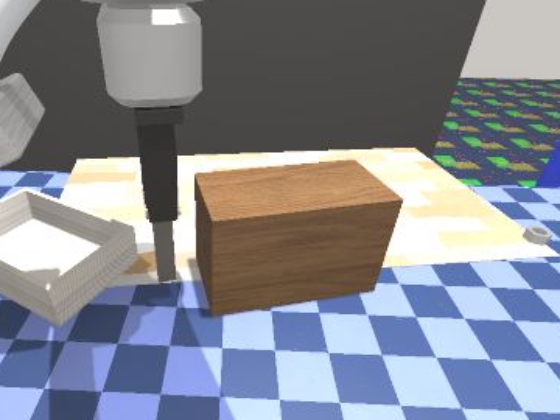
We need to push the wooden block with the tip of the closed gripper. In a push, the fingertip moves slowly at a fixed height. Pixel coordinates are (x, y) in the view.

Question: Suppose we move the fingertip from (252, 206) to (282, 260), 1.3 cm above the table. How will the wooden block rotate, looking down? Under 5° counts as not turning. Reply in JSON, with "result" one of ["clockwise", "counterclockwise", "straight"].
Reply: {"result": "straight"}
